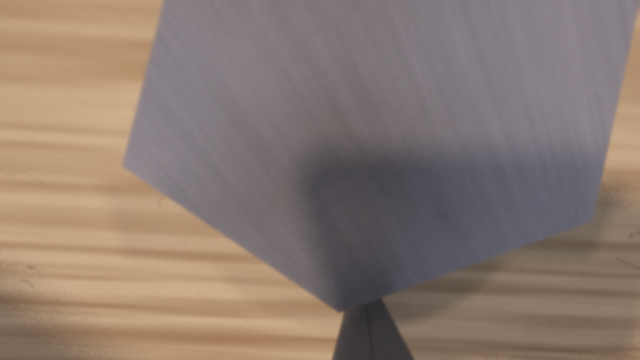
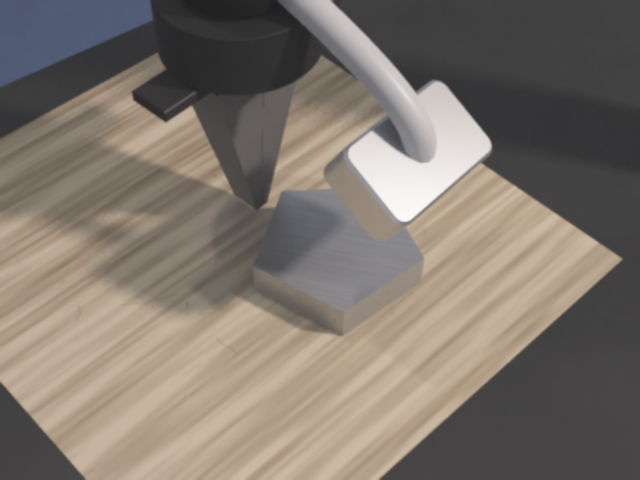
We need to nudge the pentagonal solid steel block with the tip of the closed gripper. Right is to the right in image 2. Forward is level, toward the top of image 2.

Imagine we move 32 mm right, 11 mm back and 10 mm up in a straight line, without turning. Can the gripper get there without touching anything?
No.
